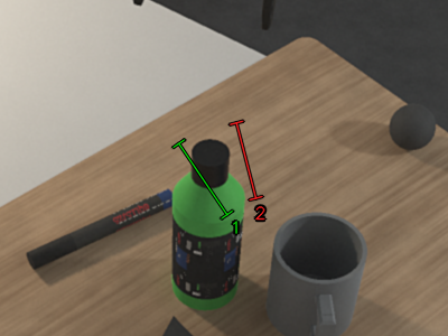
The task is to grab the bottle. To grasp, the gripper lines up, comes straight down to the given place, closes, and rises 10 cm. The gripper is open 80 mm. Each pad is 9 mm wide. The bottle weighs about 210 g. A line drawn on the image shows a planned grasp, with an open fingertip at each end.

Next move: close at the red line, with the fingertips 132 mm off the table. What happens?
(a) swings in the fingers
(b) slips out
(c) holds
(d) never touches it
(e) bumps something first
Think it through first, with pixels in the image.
Open fingertips: [236, 122] and [255, 198]
Way in: clear.
Between the pads: nothing. They close 11 mm to the side of it.
Answer: d
